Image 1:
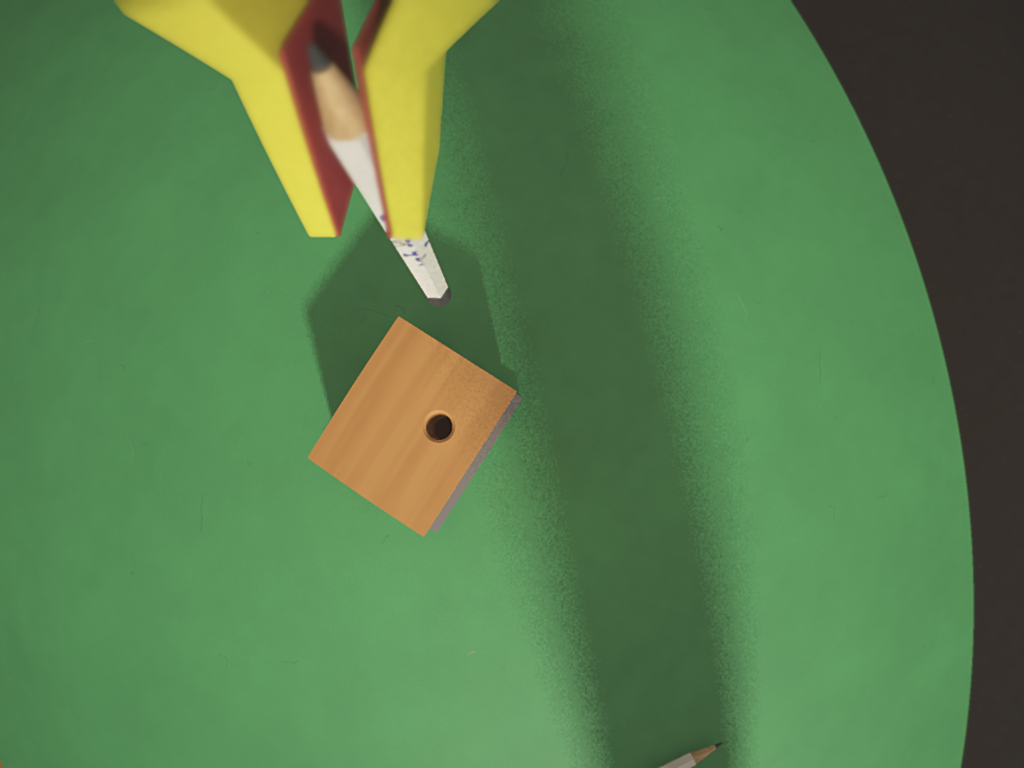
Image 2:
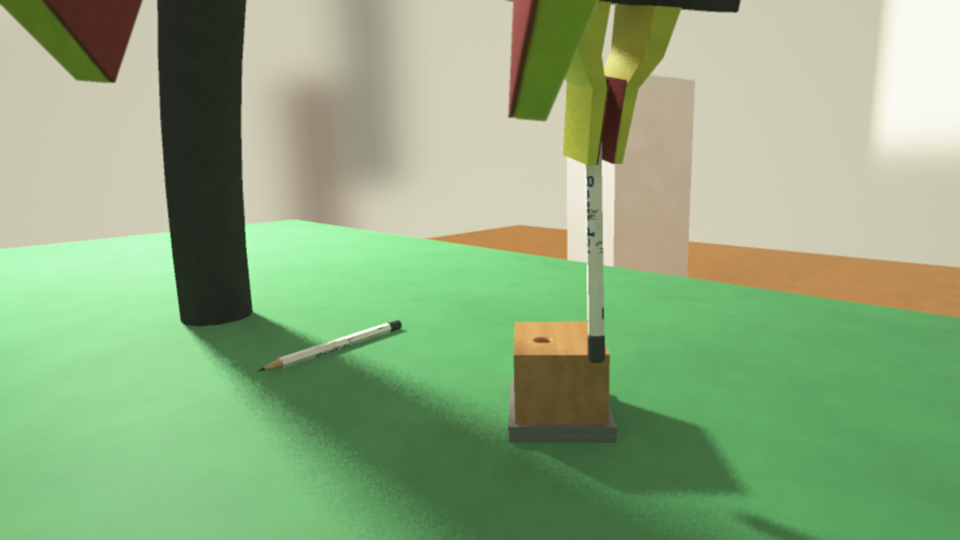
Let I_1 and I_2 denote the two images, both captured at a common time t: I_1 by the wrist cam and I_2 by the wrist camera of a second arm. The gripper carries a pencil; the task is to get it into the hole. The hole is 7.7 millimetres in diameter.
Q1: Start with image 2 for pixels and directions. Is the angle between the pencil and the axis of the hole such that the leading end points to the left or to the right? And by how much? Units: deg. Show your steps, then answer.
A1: Leading end at (596, 361)
50 mm back along its center line: (594, 237)
If it were straight, that would be at (597, 238)
The difference has a component of 2.5 px to the left
At about 2.61 px/mm, that's 2.5 / 2.61 = 1.0 mm
Its rear end leans asin(1.0 / 50) = 1° that way, so its leading end points to the right
Answer: right, 1°
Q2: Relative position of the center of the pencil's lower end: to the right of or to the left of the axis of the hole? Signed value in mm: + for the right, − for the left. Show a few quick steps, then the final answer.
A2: Leading end at (596, 361), hole at (542, 339)
Gap along the axis ≈ 1.3 mm
Pushed straight in, it lands at (596, 364)
Its miss has a component of 53.4 px to the right
Scale that way ≈ 2.33 px/mm
Offset = 53.4 / 2.33 = 22.9 mm
Answer: 22.9
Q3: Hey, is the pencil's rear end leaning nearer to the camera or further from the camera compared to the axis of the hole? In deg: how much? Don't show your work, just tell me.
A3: further, 4°
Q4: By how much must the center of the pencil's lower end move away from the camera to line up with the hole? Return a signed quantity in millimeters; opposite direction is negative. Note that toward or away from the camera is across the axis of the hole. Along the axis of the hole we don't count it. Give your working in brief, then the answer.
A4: Leading end at (596, 361), hole at (542, 339)
Gap along the axis ≈ 1.3 mm
Pushed straight in, it lands at (596, 364)
Its miss has a component of 23.4 px nearer to the camera
Scale that way ≈ 0.78 px/mm
Offset = 23.4 / 0.78 = 30.0 mm
Answer: 30.0
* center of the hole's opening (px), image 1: (438, 426)
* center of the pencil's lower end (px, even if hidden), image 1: (439, 295)
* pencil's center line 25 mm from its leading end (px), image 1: (428, 273)
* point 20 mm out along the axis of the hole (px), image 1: (432, 423)
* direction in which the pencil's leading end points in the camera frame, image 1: [-0.02, 0.04, 1.00]
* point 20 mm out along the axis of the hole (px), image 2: (542, 297)
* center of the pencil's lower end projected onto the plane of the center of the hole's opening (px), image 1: (439, 296)
